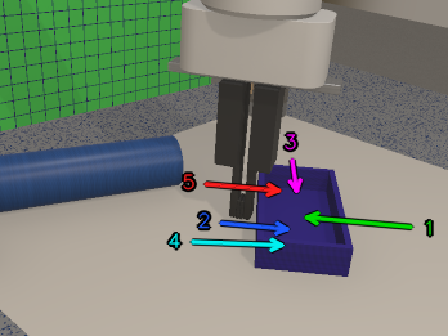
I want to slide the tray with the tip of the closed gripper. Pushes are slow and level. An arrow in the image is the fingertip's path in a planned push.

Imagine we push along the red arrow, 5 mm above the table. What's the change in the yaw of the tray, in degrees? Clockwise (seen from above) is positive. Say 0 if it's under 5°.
18
